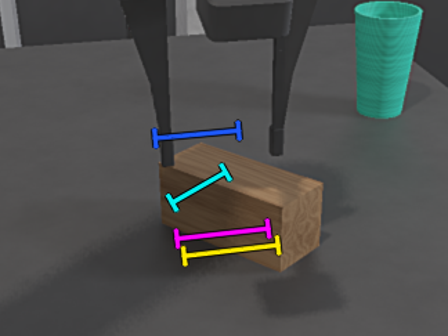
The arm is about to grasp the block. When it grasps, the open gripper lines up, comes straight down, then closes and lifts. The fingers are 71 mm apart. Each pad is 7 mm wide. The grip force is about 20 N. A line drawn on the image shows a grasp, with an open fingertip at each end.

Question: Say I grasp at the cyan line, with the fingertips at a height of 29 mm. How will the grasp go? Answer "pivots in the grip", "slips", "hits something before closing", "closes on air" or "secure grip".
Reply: secure grip
